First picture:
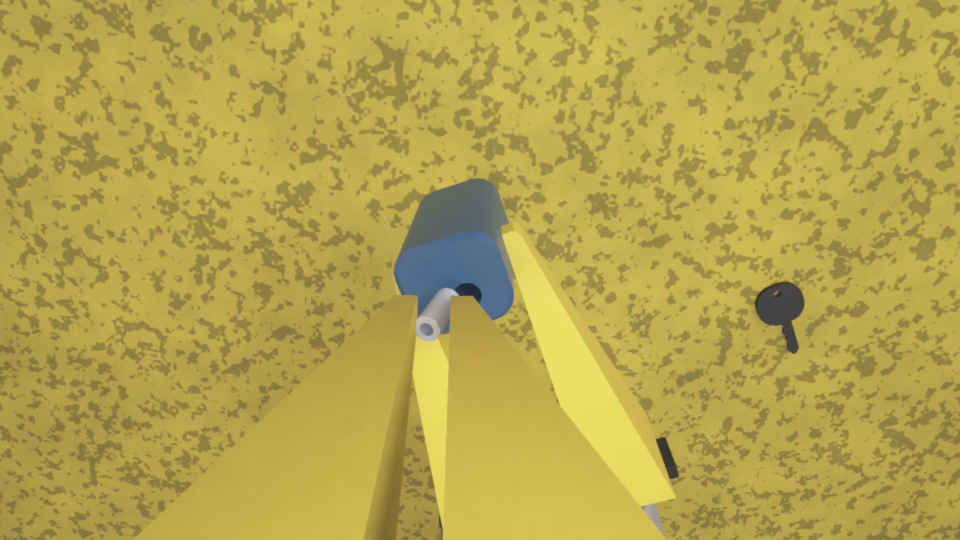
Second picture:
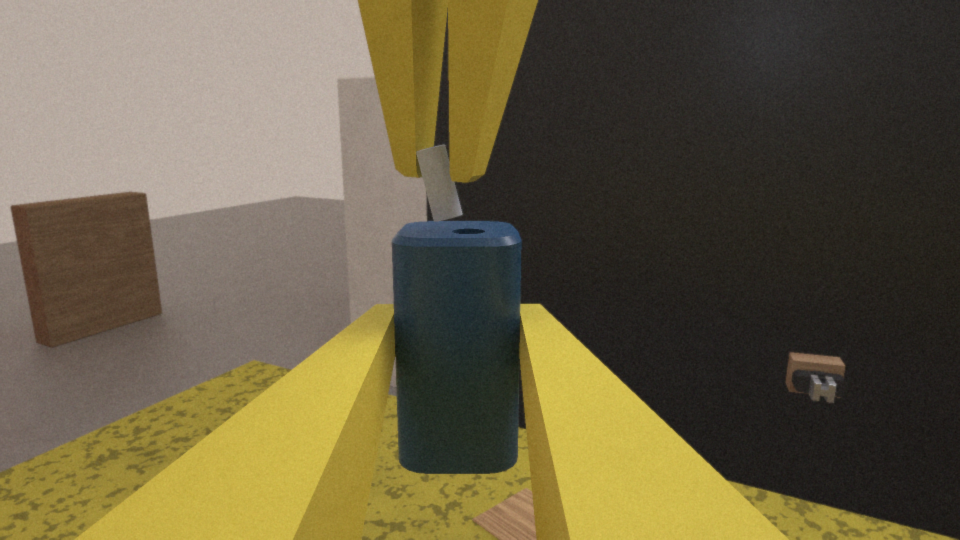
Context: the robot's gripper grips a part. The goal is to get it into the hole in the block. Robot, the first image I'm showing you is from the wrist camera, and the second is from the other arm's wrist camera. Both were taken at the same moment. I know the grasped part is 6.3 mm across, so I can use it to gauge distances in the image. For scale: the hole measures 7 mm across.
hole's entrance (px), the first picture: (467, 295)
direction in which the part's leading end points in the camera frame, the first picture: [0.27, -0.39, 0.88]
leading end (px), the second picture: (448, 217)
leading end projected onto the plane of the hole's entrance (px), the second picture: (448, 230)
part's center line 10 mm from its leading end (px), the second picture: (436, 171)
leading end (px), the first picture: (448, 299)
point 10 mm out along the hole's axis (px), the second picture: (468, 183)
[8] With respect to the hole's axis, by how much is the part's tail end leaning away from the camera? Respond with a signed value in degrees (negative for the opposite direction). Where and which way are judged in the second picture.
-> 4
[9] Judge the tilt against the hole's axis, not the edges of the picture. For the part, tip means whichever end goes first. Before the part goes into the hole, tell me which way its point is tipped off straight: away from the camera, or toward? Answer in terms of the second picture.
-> Toward
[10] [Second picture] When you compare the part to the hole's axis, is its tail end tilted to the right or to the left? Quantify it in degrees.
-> left, 14°
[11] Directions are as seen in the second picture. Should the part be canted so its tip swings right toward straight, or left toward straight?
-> Left
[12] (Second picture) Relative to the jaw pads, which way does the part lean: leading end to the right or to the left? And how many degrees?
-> right, 18°
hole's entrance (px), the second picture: (468, 231)
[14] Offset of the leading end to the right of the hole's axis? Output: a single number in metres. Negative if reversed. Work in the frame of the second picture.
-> -0.004
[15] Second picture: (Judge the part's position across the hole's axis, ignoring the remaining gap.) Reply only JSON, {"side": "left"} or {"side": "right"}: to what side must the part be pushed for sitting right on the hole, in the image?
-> {"side": "right"}
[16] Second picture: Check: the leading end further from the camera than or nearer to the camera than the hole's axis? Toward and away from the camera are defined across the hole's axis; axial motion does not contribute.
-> further
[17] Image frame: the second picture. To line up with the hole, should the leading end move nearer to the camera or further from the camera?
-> nearer
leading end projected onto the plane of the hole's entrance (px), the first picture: (448, 295)
